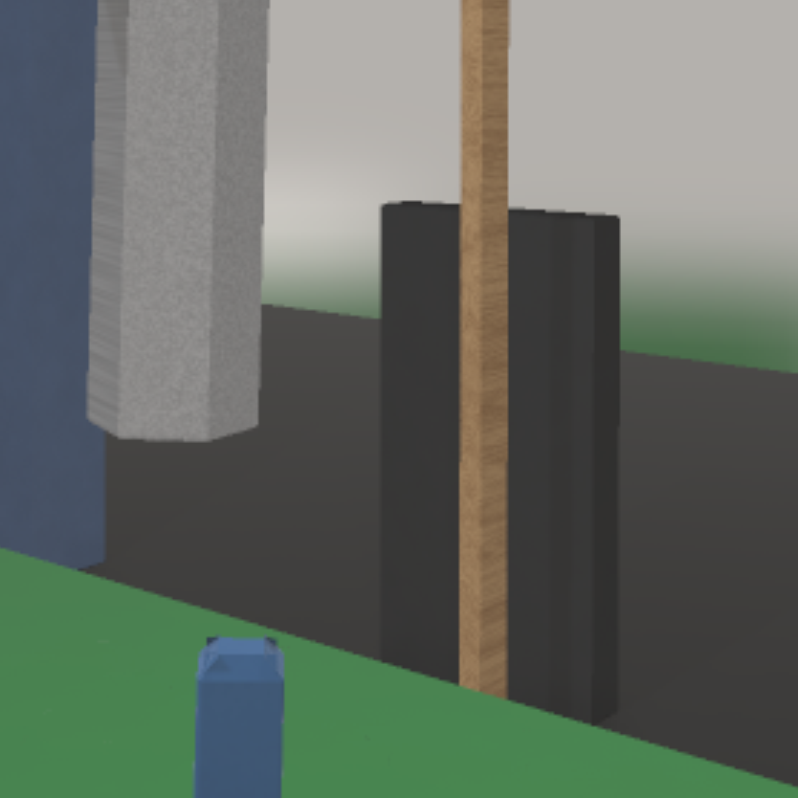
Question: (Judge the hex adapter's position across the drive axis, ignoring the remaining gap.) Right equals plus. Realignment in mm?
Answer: 5.9 mm

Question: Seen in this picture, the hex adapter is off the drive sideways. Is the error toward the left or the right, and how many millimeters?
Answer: Toward the left, 5.9 mm

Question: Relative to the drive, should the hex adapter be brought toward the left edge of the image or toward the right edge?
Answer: It should be brought toward the right edge.

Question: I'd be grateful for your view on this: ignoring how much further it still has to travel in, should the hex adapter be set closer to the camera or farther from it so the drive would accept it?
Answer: closer

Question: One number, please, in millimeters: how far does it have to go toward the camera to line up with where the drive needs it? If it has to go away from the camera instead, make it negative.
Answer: +18.2 mm
